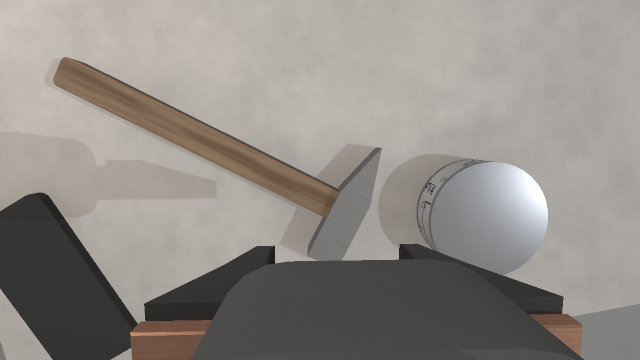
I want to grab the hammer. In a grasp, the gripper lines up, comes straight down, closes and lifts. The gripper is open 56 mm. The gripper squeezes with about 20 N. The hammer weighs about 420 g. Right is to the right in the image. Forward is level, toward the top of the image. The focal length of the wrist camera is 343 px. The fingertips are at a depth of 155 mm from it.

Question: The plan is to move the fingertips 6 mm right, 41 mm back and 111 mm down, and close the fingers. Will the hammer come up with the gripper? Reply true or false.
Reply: false
